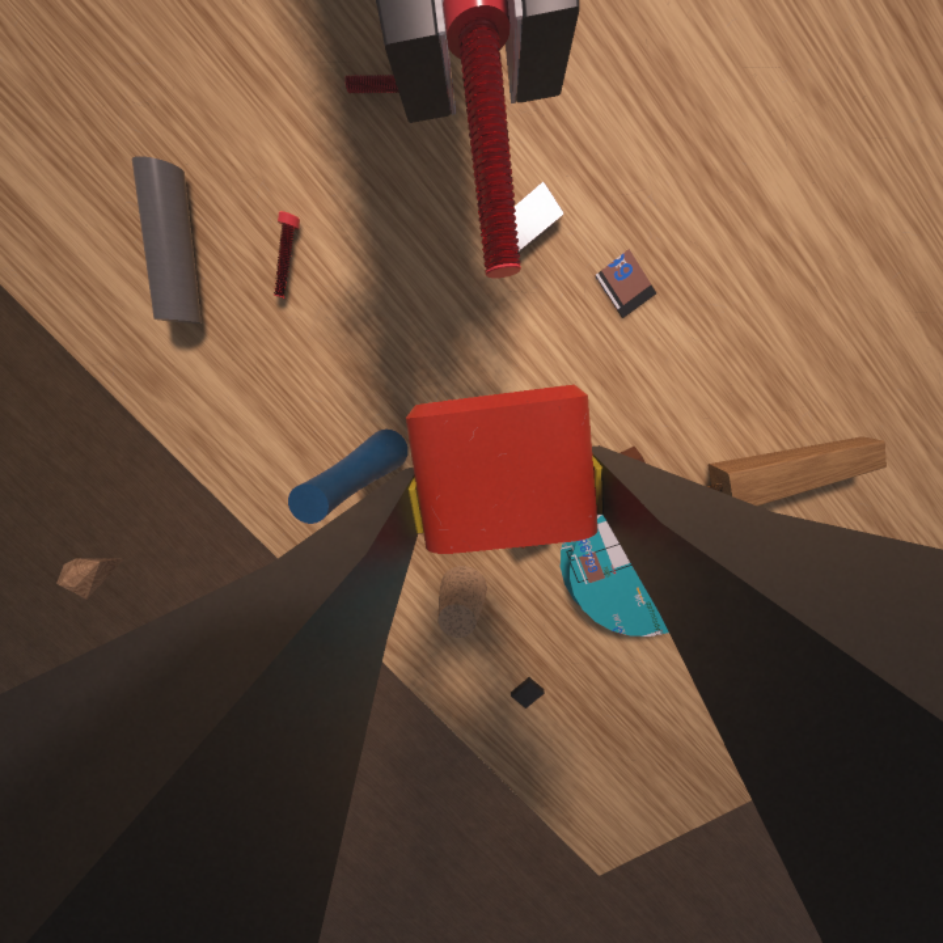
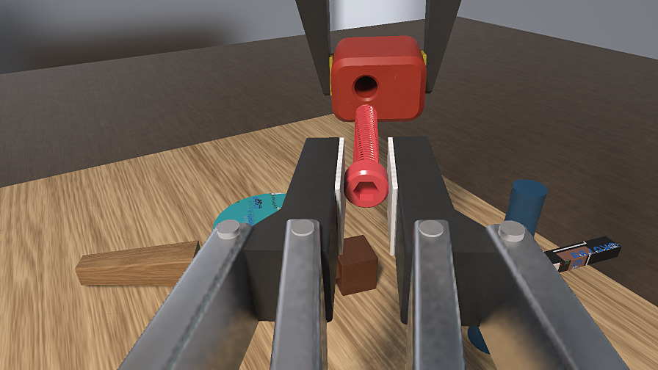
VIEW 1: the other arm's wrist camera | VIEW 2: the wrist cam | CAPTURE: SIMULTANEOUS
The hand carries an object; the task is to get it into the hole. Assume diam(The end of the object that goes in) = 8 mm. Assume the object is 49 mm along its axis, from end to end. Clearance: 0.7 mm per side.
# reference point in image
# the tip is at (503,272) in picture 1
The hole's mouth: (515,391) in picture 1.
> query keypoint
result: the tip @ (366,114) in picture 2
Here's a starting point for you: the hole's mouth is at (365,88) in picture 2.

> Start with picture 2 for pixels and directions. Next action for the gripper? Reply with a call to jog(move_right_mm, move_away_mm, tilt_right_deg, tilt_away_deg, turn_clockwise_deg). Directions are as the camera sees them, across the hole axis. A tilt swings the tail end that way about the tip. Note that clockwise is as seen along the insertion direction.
jog(0.0, 0.0, 0, 0, 0)
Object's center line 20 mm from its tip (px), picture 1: (492,168)
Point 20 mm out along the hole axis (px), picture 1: (506,297)
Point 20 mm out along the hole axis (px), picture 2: (365,108)
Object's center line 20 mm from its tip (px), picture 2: (366,140)
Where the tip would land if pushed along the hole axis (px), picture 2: (365,88)
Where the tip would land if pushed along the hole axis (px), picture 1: (515,391)
